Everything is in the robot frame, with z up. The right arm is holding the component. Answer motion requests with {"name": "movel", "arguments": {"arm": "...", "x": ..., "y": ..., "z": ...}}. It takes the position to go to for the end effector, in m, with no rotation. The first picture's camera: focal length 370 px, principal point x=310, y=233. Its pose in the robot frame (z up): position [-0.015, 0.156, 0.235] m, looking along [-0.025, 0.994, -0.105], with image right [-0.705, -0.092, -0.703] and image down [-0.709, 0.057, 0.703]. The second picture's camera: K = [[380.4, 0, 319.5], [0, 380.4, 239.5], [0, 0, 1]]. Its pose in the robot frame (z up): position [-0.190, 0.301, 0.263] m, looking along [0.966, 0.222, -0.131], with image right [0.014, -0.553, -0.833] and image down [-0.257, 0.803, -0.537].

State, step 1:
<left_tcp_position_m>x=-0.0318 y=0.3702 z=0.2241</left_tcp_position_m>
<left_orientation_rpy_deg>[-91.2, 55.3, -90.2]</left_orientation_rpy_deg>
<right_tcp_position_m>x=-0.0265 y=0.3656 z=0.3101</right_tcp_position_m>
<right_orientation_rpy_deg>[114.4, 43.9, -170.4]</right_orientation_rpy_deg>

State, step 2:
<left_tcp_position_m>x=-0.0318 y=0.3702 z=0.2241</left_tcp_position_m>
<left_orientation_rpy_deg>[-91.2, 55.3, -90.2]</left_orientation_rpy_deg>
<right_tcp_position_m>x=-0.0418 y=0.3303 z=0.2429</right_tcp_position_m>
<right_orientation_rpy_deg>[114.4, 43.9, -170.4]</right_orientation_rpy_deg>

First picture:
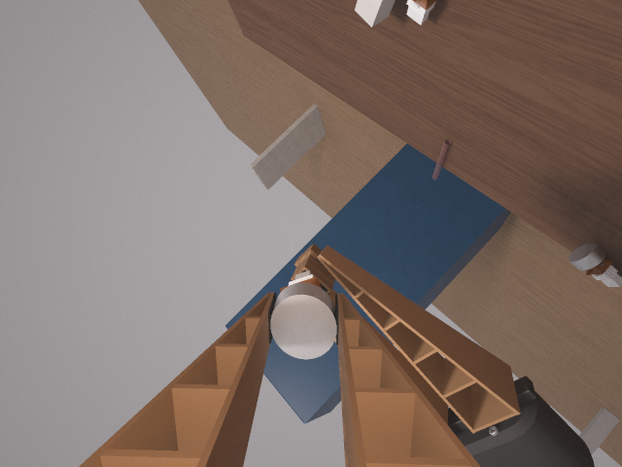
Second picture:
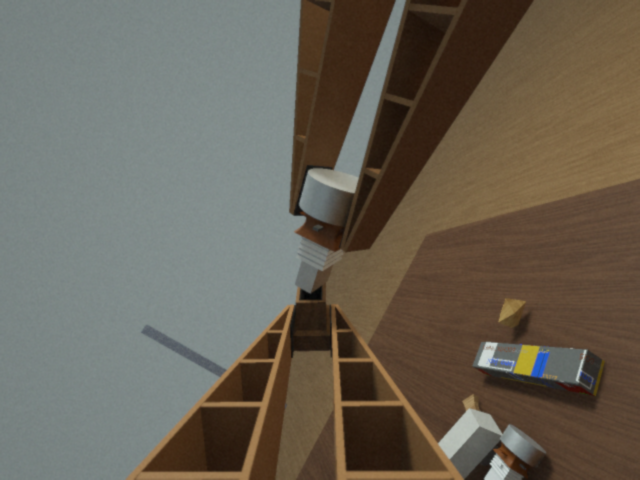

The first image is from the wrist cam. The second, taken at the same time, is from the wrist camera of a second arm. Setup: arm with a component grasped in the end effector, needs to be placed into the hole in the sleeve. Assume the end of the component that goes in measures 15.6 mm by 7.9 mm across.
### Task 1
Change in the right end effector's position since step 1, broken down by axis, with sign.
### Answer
x=-0.0153 y=-0.0353 z=-0.0672
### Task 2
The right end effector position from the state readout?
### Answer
x=-0.0418 y=0.3303 z=0.2429
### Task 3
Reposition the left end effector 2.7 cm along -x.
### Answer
{"name": "movel", "arguments": {"arm": "left", "x": -0.0588, "y": 0.3702, "z": 0.2241}}
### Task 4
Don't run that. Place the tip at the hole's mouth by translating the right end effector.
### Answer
{"name": "movel", "arguments": {"arm": "right", "x": -0.0432, "y": 0.3322, "z": 0.2416}}
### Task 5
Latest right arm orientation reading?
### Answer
[114.4, 43.9, -170.4]
